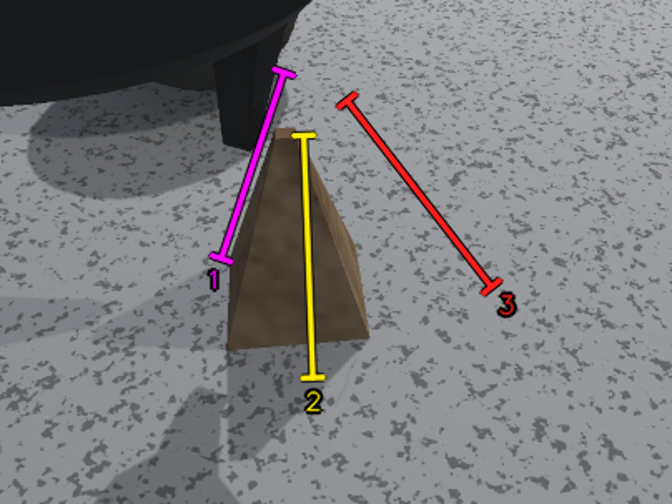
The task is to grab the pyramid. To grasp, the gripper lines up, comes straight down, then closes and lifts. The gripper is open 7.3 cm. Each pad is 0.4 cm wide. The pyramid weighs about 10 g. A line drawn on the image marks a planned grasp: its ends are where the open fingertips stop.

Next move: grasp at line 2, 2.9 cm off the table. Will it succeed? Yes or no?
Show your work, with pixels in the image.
Open fingertips: (303, 135) and (312, 377)
Way in: clear.
The fingers overlap it by 1.6 cm from their tips.
Width at the pads: 1.2 cm
Once gripped, the pads press on it about 20° from head-on.
Weight: about 10 g
Center of mass: (293, 253), 0.4 cm horizontally from the middle of where it's gripped
The pads can hold that.
Answer: Yes
